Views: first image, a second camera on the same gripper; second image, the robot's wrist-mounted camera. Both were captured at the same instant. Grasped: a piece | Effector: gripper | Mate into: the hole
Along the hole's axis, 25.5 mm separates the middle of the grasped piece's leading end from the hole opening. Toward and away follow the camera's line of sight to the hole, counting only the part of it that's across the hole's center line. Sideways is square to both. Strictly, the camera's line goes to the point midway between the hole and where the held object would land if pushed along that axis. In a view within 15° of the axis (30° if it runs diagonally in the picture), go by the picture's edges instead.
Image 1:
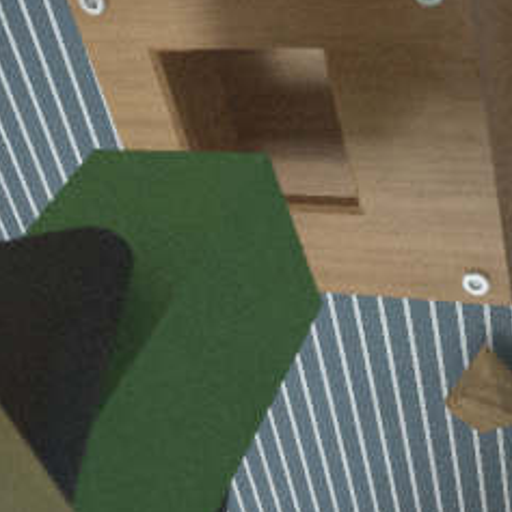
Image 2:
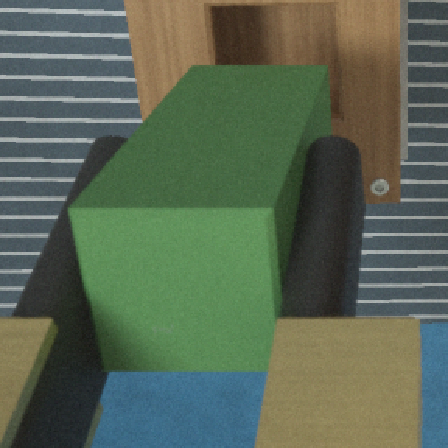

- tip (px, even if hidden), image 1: x=213, y=223
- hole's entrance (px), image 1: x=257, y=133
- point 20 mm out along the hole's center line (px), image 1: x=204, y=201
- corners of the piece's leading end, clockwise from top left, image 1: x=105, y=150, x=266, y=154, x=317, y=293, x=169, y=282
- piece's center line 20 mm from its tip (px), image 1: x=151, y=320
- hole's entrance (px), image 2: x=276, y=65
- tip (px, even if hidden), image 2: x=266, y=125
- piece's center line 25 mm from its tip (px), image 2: x=240, y=179
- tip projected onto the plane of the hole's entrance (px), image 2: x=277, y=82
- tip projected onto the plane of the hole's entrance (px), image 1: x=281, y=133

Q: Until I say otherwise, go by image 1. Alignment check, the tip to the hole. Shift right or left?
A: left

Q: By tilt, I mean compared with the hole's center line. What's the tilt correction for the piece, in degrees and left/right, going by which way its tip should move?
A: 3° right

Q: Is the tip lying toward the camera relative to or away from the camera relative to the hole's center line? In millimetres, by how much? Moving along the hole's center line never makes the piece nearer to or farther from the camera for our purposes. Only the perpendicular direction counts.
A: 3.2 mm toward

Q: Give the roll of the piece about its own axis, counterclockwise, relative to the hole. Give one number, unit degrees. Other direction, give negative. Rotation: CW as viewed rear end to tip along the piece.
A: 1

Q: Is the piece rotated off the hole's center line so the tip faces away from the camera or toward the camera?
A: toward
